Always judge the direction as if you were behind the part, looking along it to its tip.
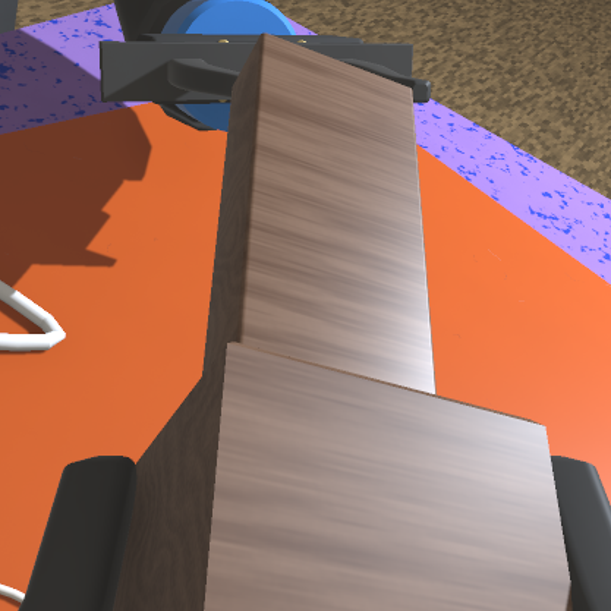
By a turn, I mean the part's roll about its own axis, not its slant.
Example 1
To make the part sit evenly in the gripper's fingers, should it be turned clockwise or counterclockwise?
Counterclockwise
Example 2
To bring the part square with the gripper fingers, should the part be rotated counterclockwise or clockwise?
Counterclockwise
